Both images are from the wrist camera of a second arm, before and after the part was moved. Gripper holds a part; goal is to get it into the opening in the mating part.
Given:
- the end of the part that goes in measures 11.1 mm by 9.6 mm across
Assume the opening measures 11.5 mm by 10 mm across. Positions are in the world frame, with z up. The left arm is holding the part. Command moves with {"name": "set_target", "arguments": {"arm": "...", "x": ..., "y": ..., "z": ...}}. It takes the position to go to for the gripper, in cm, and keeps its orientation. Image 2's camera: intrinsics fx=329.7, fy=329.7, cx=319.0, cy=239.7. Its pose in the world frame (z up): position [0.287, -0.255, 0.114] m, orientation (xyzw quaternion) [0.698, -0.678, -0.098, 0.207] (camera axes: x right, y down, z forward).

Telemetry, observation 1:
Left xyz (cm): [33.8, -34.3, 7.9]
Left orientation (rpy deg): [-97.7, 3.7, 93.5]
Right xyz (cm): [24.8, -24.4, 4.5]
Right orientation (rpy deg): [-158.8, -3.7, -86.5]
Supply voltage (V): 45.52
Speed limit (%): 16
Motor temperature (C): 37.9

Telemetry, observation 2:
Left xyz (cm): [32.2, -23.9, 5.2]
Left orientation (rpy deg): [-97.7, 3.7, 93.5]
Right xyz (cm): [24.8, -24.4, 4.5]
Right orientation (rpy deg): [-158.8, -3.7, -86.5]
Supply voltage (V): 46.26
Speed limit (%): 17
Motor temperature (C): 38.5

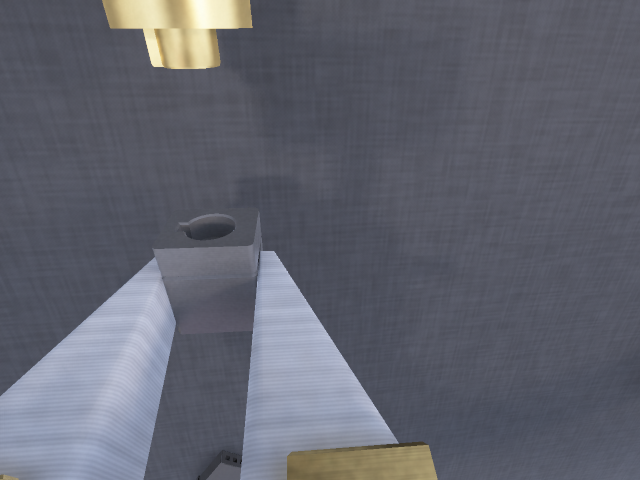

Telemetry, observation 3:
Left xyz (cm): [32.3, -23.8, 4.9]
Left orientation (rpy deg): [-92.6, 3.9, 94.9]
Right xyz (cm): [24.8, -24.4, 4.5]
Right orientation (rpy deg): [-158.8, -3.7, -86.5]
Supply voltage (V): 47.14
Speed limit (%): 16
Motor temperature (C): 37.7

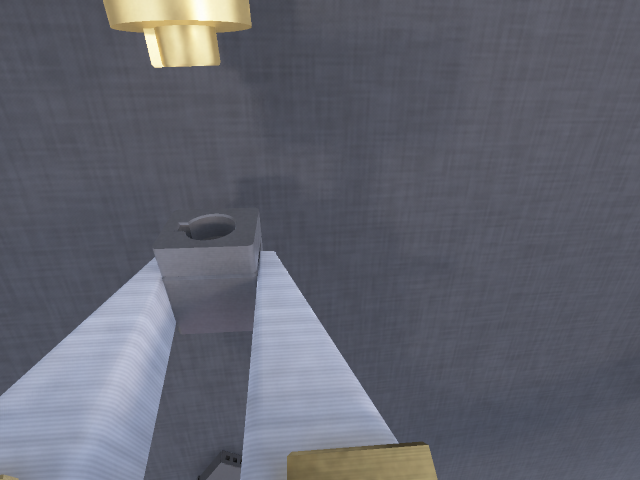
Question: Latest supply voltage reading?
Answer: 47.14 V
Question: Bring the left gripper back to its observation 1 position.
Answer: {"name": "set_target", "arguments": {"arm": "left", "x": 33.8, "y": -34.3, "z": 7.9}}
